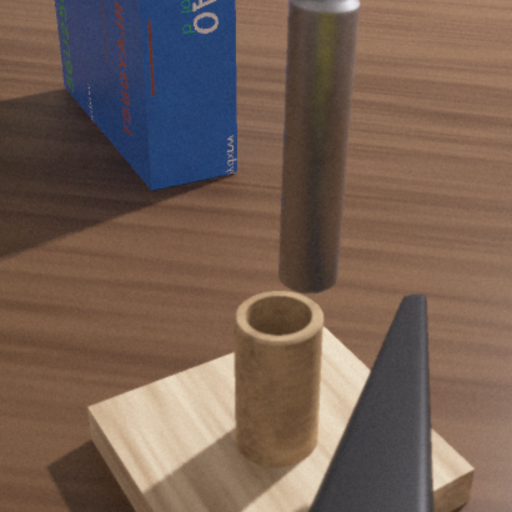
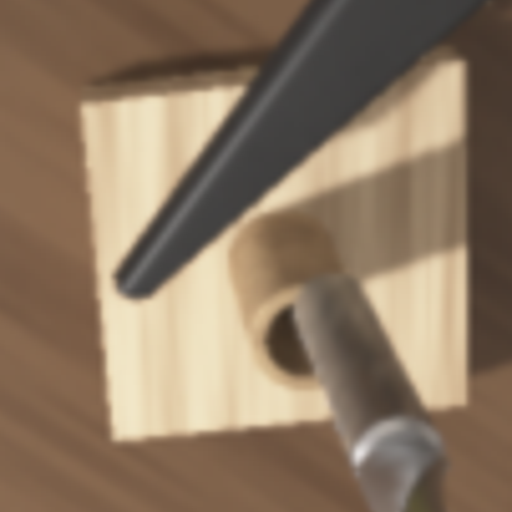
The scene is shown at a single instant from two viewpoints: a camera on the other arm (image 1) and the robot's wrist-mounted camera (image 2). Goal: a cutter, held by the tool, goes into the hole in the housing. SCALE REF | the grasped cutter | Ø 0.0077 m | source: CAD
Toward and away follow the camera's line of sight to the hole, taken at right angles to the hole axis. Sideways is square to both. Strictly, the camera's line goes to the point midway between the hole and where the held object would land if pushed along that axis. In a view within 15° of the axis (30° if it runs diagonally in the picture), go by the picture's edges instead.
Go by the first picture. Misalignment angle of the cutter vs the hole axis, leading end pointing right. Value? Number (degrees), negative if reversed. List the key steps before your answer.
Leading end at (307, 279)
30 mm back along its center line: (320, 64)
If it were straight, that would be at (315, 60)
The difference has a component of 5.1 px right
At about 8.87 px/mm, that's 5.1 / 8.87 = 0.6 mm
Its rear end leans asin(0.6 / 30) = 1° that way, so its leading end points left
Final answer: -1
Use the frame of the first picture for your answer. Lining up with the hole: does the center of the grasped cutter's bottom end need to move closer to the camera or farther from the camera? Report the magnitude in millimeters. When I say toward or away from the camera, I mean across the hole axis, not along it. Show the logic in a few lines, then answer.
The first picture: leading end at (307, 279), hole at (278, 315)
The second picture: leading end at (330, 305), hole at (308, 338)
Let g be the gap along the axis, d the offset away from the first picture's camera, and s the offset to the right in the first picture
s ≈ 3.8 mm
In the first picture it looks 4.5 mm out along the axis: 0.81 g + 0.59 d - 0.01 s = 4.5
In the second picture it looks 3.1 mm across the axis (right is positive): -0.74 d - 0.68 s = 3.1
Solving: g = 11.2 mm, d = -7.7 mm
Final answer: Farther, 7.7 mm
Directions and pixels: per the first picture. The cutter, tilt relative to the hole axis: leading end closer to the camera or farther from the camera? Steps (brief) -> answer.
If it were straight, the cutter would be seen about 56° from end-on
It's seen about 54° from end-on
Its rear end leans 56 - 54 = 2° closer to the camera, so its leading end points farther from the camera
Final answer: Farther
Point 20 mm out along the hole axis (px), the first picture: (280, 192)
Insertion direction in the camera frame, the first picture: [-0.07, 0.87, 0.49]
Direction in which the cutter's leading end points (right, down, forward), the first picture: [-0.09, 0.85, 0.52]
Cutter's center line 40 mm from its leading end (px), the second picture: (405, 472)
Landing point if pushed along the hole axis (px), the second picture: (314, 264)
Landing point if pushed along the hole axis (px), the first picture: (305, 349)
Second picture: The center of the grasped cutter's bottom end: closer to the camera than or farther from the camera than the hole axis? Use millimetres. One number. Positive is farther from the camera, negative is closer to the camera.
-8.0
